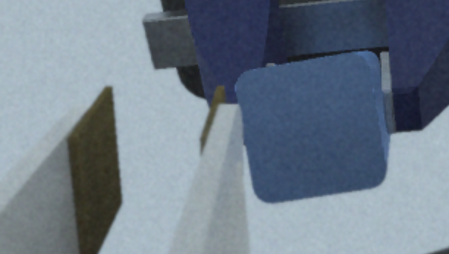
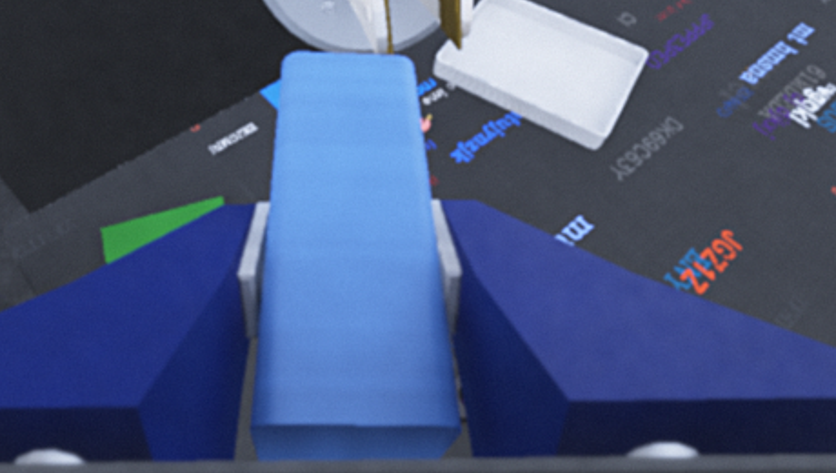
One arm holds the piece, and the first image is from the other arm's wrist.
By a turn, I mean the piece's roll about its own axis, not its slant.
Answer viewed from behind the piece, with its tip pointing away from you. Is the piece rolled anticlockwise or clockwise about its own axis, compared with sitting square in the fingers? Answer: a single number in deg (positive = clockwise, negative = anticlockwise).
4
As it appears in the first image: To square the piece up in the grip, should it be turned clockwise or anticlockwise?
Clockwise
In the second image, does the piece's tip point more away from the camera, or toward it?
Away
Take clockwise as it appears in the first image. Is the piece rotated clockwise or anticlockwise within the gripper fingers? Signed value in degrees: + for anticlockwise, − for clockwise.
4
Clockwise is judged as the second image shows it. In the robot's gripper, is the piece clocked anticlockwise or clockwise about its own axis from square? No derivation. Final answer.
Clockwise
